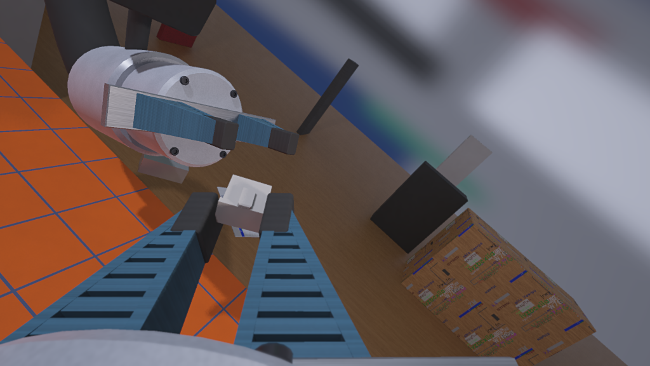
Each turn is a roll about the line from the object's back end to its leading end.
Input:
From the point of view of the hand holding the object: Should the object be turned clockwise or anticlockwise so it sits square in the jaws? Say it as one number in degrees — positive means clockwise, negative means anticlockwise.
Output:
-20
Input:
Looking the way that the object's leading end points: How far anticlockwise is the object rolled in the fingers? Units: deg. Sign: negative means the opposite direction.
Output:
-20
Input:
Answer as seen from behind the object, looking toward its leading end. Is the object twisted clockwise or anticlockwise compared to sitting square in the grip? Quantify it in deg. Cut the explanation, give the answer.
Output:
clockwise, 20 degrees
